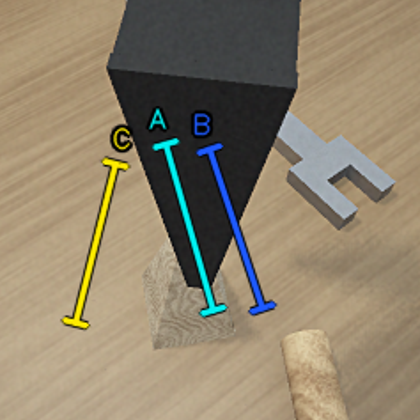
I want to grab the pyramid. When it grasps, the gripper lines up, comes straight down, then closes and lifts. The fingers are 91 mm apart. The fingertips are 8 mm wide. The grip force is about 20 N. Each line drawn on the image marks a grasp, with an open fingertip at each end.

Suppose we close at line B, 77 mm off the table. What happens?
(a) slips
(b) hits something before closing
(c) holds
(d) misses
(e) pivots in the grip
d
